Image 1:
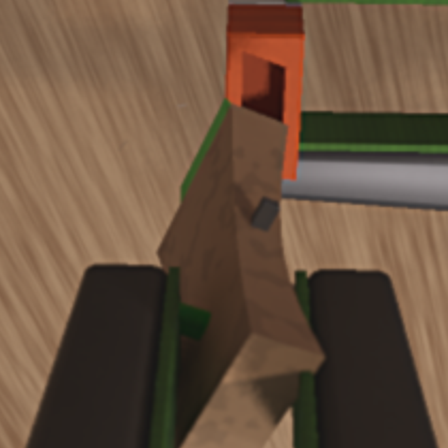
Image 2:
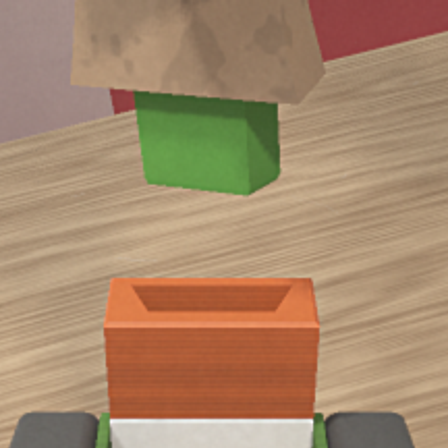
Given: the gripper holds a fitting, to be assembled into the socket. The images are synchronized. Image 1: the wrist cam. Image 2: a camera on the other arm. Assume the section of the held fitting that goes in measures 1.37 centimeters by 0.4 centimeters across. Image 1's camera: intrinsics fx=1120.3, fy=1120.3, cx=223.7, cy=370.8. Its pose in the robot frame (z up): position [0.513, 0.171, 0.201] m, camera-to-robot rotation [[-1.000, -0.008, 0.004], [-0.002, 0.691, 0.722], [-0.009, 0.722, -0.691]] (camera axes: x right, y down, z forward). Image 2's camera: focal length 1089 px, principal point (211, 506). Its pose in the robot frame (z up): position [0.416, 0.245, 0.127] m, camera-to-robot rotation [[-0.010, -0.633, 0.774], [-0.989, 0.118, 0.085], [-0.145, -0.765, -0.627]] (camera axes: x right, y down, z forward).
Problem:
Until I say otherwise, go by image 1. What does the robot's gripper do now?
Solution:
Swing the fitting's rear end 4° left and 5° toward the camera, pivoting on its tip. Twist it 24° counterclockwise, as seen from its rear end. Move the fitting 5.6 mm right and 0.6 mm toward the camera. Then push it straight in.
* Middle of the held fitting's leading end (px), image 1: (216, 147)
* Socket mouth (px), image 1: (262, 110)
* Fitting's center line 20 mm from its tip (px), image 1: (223, 245)
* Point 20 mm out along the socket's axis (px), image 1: (263, 186)
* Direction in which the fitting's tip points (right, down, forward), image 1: [-0.04, -0.68, 0.73]
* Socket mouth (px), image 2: (211, 298)
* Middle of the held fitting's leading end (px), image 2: (205, 180)
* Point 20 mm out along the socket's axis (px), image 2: (211, 84)
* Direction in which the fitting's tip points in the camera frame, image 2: [0.08, 0.74, 0.67]
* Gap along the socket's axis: 9.3 mm
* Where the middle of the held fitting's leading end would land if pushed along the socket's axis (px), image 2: (205, 272)
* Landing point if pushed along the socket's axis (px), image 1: (218, 114)
